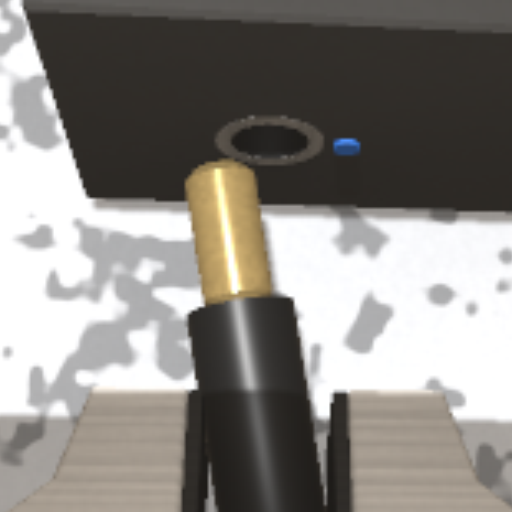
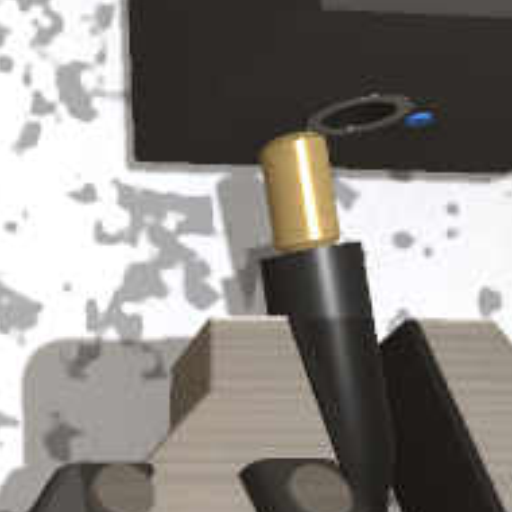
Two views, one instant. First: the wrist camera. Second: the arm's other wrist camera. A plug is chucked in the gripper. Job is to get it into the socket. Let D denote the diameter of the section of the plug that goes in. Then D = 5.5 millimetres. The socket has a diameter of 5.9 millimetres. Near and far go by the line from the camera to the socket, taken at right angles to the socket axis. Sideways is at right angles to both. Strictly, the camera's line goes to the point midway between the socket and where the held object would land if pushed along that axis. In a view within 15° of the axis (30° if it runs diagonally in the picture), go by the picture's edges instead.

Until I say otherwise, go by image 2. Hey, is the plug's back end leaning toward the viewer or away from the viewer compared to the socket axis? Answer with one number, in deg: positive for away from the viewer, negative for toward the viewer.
10
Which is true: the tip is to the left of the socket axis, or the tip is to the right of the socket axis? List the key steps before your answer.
Tip at [290, 137], socket at [358, 115]
Gap along the axis ≈ 0.5 mm
Pushed straight in, it lands at [290, 132]
Its miss has a component of 69.7 px to the left
Scale that way ≈ 12.8 px/mm
Offset = 69.7 / 12.8 = 5.4 mm
Answer: Left
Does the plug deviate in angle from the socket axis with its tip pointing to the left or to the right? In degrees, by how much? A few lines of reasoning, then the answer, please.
Tip at [290, 137]
20 mm back along its center line: [323, 344]
If it were straight, that would be at [304, 344]
The difference has a component of 18.6 px to the right
At about 12.44 px/mm, that's 18.6 / 12.44 = 1.5 mm
Its back end leans asin(1.5 / 20) = 4° that way, so its tip points to the left
Answer: 4 degrees left
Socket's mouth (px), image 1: [269, 141]
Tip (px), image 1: [218, 169]
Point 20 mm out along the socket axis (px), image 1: [267, 407]
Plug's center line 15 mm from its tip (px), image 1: [248, 359]
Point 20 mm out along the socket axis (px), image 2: [374, 332]
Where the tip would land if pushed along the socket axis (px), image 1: [218, 162]
